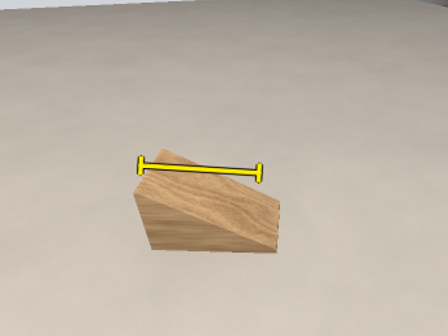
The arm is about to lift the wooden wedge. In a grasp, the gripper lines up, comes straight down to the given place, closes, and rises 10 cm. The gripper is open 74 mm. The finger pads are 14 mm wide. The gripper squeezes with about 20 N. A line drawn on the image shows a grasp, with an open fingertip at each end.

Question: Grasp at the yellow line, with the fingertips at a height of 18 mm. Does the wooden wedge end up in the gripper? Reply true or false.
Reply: false
